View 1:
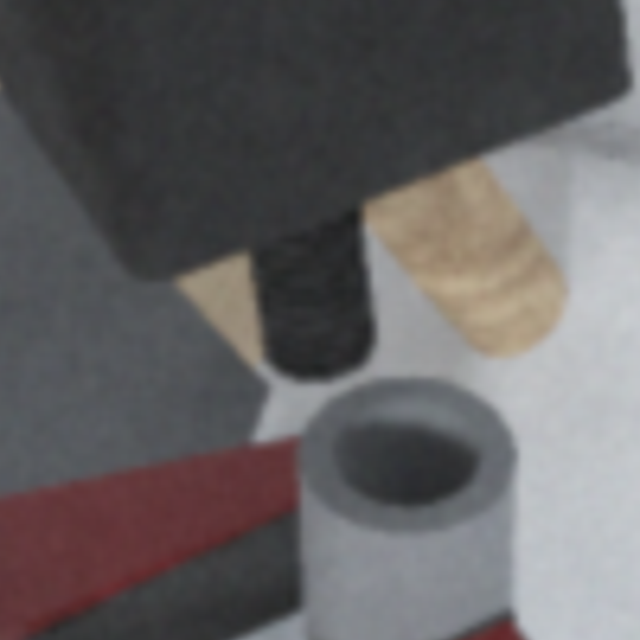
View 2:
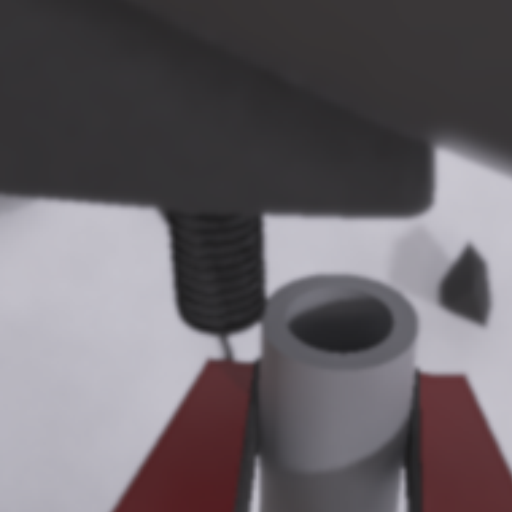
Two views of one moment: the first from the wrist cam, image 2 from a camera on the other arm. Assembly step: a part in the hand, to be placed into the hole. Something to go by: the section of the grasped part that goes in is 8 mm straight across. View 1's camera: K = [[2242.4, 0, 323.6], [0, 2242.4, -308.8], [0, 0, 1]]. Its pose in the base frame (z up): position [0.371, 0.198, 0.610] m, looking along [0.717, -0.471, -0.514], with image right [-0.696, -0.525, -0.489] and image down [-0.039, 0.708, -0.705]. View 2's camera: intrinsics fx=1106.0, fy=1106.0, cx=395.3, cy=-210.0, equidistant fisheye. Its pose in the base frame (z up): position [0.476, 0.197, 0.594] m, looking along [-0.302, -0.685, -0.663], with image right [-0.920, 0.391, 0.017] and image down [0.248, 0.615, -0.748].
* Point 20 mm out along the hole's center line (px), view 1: (404, 190)
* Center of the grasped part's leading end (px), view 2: (221, 308)
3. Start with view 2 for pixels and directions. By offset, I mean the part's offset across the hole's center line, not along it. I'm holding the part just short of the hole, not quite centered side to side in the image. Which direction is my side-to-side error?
Leftward.
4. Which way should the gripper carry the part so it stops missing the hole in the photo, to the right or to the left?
It should carry it to the right.
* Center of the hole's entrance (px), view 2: (339, 319)
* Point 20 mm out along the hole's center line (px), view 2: (352, 122)
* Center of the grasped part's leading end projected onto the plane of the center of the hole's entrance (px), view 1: (320, 360)
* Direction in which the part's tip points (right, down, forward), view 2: [-0.04, 0.96, 0.27]
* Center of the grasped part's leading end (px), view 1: (320, 346)
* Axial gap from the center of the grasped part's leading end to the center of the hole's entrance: 1 mm
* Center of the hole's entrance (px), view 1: (407, 451)
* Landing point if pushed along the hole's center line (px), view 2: (221, 318)
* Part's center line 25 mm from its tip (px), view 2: (208, 58)
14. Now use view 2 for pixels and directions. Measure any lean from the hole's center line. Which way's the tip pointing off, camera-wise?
Away from the camera.
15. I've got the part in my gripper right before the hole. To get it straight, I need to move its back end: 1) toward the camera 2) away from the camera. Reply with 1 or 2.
2
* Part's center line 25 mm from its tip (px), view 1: (278, 26)
